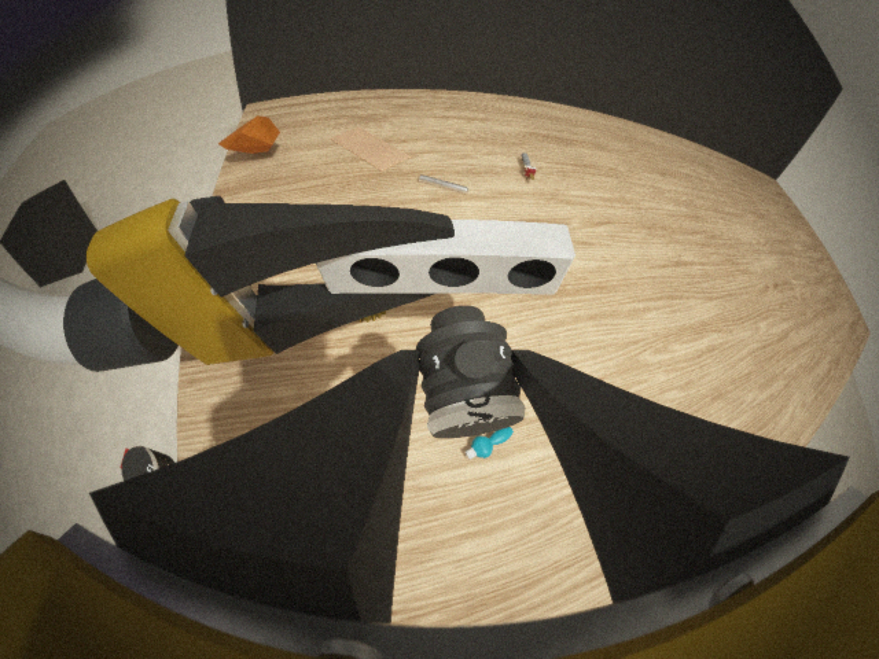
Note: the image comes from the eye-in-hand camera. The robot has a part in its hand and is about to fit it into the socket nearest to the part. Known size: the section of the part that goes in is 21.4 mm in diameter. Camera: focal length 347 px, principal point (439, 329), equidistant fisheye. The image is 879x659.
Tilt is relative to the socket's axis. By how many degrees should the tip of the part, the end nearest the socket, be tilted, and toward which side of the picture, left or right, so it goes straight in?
9° to the right

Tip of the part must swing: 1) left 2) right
2

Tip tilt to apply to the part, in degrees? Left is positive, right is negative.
-9°

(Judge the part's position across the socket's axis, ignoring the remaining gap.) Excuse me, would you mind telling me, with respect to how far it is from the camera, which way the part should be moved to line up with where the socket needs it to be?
Farther from the camera

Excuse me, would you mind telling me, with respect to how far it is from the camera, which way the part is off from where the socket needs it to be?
Too near the camera
